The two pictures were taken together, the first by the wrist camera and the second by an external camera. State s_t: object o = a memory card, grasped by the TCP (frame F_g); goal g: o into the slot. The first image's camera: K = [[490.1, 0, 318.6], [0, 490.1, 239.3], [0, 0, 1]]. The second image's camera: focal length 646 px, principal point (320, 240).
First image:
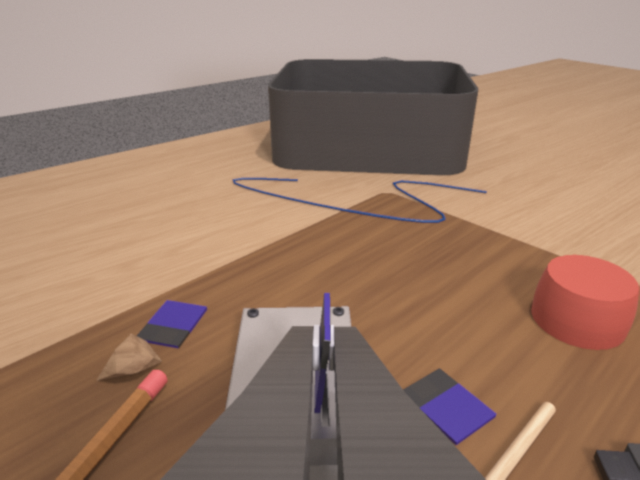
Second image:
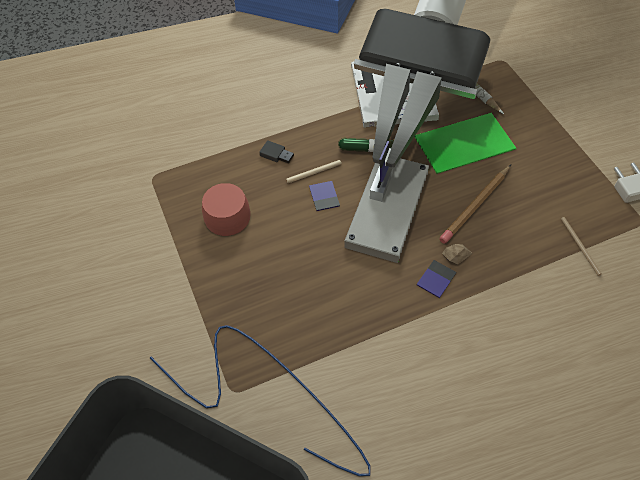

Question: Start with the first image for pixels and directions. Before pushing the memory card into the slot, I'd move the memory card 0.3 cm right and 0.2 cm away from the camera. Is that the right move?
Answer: No. Swing the memory card's back end 6 degrees left, pivoting on its bottom. Then make that move, and guide it straight in.
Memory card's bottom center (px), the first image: (317, 386)
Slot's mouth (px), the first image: (324, 397)
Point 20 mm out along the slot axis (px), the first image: (324, 356)
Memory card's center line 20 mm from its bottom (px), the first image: (323, 343)
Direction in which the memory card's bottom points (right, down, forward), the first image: [-0.10, 0.86, 0.50]
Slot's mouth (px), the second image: (381, 178)
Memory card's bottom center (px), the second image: (385, 172)
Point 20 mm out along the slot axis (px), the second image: (383, 165)
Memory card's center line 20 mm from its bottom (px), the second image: (384, 158)
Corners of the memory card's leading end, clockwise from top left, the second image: (388, 163), (390, 164), (382, 182), (380, 181)
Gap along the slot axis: 0.7 cm
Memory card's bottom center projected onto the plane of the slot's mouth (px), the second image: (384, 177)
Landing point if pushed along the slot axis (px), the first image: (317, 401)
